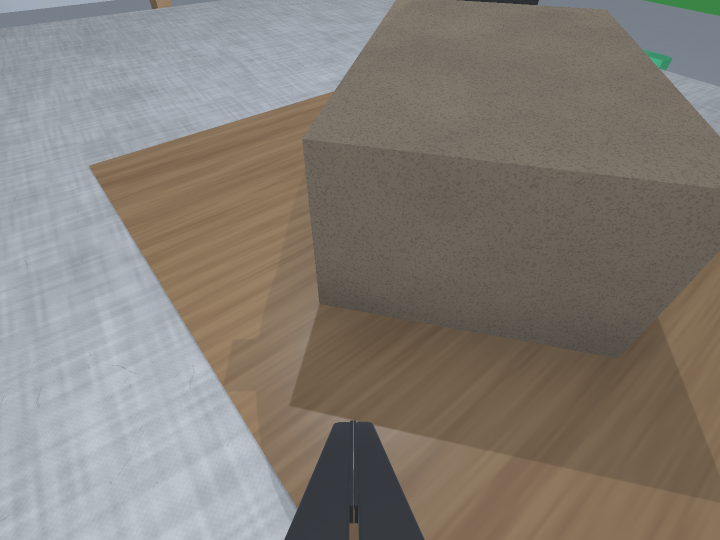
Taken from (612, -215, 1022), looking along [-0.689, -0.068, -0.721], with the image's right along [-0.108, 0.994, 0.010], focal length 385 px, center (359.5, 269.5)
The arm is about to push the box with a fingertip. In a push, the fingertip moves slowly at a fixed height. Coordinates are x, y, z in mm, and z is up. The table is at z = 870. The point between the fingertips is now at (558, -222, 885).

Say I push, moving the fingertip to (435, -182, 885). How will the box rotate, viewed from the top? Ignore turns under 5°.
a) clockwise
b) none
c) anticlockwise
b

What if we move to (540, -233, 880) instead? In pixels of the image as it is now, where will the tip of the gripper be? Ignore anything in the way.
(330, 385)
